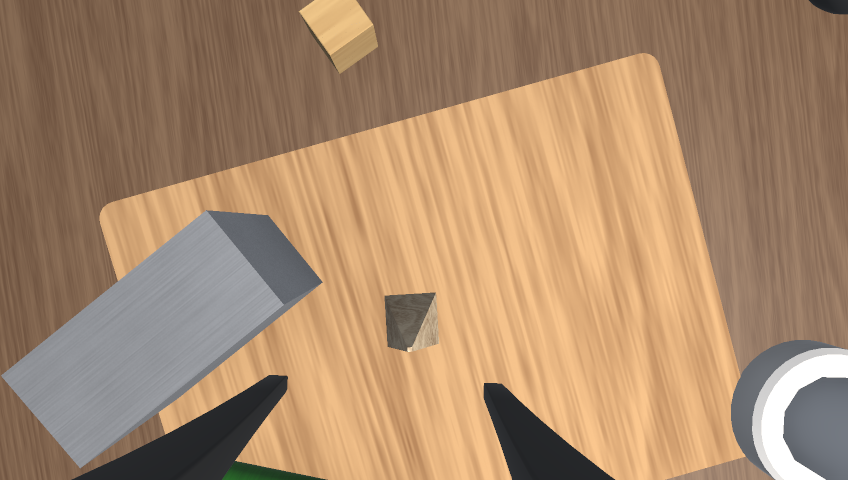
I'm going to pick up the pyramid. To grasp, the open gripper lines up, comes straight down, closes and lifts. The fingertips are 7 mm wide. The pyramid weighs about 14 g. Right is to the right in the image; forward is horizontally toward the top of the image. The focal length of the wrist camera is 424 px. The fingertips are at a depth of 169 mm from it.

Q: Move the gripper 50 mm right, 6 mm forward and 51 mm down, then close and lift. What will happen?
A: A finger hits the pyramid on the way in.

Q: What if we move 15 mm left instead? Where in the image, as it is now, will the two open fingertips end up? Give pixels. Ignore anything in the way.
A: (250, 382) and (447, 390)

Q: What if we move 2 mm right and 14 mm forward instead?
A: (292, 348) and (488, 355)

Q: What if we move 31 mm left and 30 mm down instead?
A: (240, 359) and (407, 365)

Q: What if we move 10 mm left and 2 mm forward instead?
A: (262, 377) and (459, 384)
